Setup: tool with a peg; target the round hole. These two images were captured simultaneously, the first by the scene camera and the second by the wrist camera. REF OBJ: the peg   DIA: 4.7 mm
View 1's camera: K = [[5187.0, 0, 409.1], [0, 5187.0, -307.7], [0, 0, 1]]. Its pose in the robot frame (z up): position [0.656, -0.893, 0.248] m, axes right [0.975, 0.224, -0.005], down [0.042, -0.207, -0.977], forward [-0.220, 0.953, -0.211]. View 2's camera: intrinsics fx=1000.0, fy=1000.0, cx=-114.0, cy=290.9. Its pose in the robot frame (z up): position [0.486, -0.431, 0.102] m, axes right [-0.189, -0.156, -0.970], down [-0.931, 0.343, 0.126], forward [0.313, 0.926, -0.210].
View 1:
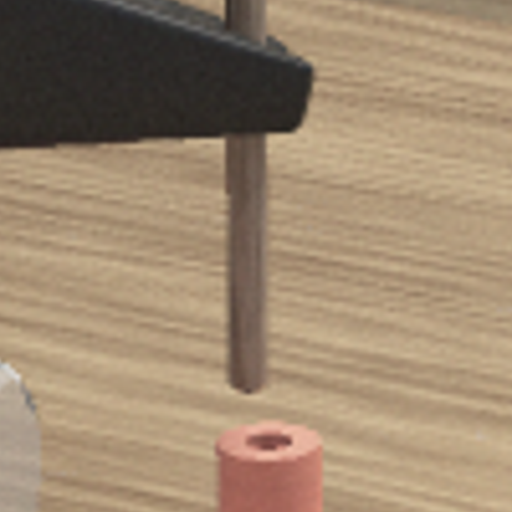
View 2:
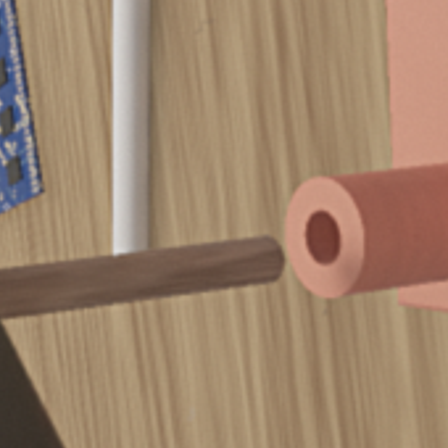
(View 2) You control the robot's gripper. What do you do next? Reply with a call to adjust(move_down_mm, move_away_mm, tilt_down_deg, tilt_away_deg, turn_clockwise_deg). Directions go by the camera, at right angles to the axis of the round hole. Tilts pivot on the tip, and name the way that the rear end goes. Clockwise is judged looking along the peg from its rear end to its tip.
adjust(-1.4, 1.8, 0, 0, 0)
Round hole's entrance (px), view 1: (268, 441)
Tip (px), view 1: (249, 388)
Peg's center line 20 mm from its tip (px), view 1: (247, 221)
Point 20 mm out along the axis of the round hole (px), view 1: (266, 274)
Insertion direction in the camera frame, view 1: [0.01, 0.98, 0.21]
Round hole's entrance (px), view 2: (322, 237)
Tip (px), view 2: (275, 258)
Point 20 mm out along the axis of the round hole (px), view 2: (137, 262)
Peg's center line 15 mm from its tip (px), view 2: (132, 277)
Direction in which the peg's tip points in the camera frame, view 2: [0.97, -0.12, 0.21]
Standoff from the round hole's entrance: 7 mm
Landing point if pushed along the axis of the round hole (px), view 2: (336, 250)
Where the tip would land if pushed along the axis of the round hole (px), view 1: (249, 444)
